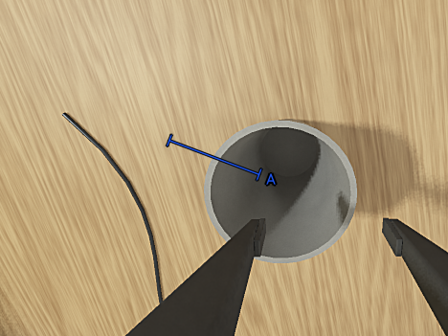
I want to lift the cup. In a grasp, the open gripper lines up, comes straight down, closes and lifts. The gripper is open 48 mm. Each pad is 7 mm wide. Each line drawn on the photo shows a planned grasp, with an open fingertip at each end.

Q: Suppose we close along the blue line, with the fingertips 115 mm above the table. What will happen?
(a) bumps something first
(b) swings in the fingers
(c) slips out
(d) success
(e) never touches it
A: e
